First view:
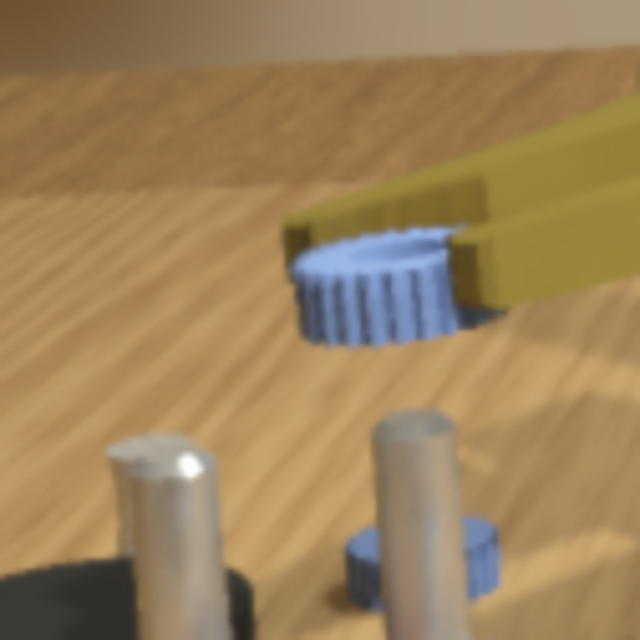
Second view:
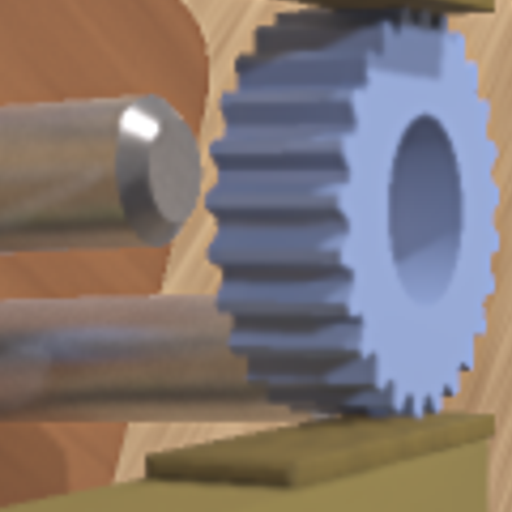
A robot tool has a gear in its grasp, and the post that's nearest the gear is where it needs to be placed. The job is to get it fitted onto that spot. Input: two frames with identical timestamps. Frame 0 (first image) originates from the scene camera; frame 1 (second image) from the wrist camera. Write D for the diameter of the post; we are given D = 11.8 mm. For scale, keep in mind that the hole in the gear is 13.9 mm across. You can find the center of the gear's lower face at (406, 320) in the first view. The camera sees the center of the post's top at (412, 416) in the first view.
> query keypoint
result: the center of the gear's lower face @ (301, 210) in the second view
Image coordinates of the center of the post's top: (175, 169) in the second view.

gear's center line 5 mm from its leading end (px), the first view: (402, 285)
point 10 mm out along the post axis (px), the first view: (406, 345)
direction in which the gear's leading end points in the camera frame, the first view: [0.09, 0.99, 0.06]
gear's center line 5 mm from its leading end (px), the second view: (363, 210)
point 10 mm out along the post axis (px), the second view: (291, 163)
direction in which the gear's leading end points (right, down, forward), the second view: [-0.91, 0.00, 0.41]
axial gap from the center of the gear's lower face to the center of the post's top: 0.012 m
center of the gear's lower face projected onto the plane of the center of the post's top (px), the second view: (156, 217)
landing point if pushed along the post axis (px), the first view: (412, 406)
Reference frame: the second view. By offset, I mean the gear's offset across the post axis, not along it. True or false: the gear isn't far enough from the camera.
True
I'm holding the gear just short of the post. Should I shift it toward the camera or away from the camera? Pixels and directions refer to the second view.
I should shift it away from the camera.
